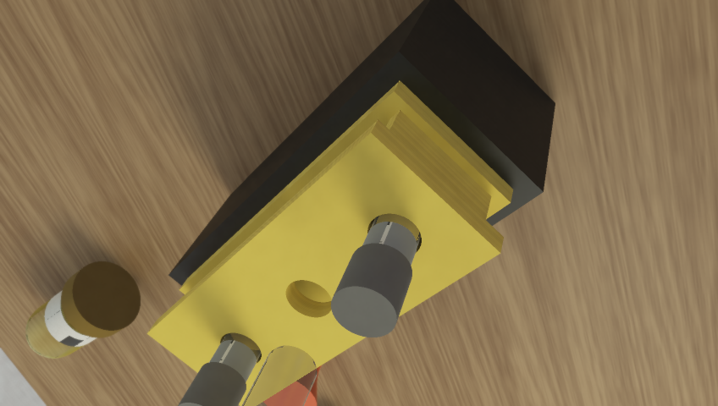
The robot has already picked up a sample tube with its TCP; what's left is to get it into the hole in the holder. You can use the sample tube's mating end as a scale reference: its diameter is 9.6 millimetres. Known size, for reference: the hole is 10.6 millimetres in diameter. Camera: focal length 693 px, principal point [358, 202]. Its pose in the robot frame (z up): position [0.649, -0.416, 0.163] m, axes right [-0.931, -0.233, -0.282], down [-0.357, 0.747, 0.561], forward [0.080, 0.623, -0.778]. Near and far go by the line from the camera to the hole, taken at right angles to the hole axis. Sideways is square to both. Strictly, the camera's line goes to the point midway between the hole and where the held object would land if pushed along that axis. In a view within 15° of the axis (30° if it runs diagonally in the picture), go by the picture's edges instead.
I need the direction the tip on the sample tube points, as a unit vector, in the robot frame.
[0.00, 0.00, -1.00]

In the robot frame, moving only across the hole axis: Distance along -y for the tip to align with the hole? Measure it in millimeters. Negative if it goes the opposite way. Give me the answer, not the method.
-7.8

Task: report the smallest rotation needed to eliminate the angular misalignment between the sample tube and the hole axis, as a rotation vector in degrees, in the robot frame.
[0, 0, 0]

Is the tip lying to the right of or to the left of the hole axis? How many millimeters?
2.9 mm right

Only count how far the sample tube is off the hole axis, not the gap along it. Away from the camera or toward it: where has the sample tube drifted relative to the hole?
Toward it

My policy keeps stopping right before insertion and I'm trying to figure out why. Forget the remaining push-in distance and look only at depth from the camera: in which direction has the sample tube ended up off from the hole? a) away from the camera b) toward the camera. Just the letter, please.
b

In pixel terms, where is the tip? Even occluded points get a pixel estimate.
[293, 362]

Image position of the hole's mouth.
[309, 299]

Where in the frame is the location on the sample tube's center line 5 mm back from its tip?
[283, 383]

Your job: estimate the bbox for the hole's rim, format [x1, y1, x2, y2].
[285, 280, 332, 317]

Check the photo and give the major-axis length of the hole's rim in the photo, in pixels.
49

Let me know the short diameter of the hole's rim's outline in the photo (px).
33

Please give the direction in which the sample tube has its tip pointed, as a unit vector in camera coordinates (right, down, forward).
[0.28, -0.56, 0.78]

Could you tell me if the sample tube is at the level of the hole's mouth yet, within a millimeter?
No

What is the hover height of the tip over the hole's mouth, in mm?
22.9

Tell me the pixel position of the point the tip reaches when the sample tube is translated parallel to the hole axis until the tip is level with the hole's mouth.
[333, 281]

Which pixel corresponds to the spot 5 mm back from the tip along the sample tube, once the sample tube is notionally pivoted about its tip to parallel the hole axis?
[283, 383]

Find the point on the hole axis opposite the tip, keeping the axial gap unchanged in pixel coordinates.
[268, 379]

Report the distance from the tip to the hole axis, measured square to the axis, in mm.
8.7
